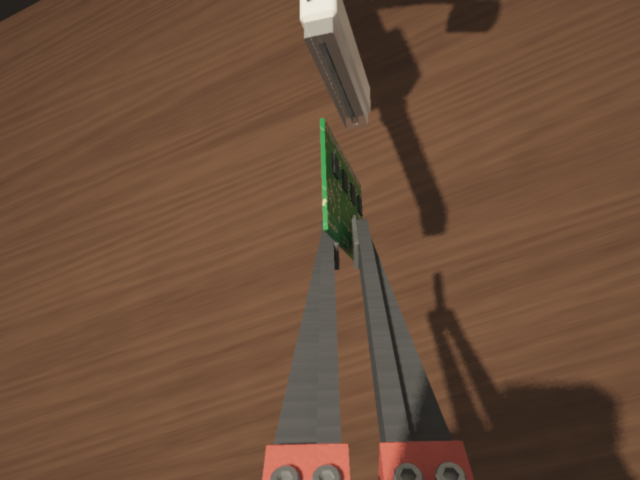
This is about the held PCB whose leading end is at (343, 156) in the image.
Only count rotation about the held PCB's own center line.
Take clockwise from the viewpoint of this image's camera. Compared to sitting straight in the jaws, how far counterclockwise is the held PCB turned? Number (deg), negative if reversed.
+15
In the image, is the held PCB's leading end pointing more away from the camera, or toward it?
Away
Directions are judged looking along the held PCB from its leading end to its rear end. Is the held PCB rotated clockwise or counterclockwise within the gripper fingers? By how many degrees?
Clockwise, 15°
